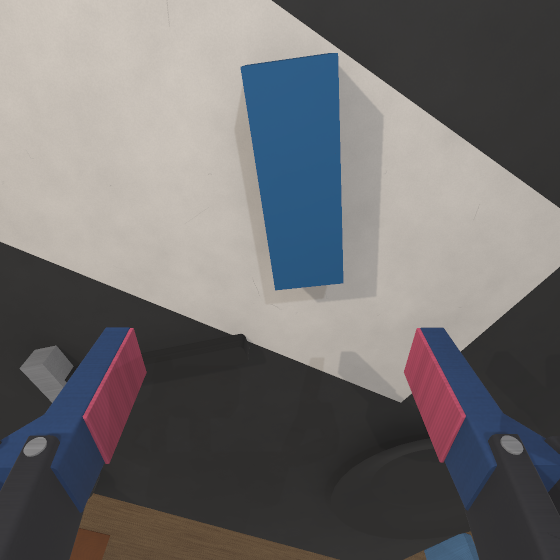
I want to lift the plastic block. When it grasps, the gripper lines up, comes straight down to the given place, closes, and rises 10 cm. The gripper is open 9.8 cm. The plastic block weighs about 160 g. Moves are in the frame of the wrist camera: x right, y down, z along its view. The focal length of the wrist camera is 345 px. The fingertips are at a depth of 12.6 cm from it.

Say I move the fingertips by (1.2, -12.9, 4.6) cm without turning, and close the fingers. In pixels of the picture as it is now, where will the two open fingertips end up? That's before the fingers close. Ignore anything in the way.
(202, 72) and (399, 74)

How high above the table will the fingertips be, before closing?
1.0 cm

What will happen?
It's held firmly, and lifts cleanly.

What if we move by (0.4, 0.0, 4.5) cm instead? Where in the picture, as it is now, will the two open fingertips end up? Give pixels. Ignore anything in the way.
(184, 332) and (382, 332)

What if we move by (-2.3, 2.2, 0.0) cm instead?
(77, 410) and (346, 409)

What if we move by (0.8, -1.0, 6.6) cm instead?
(202, 309) and (378, 309)
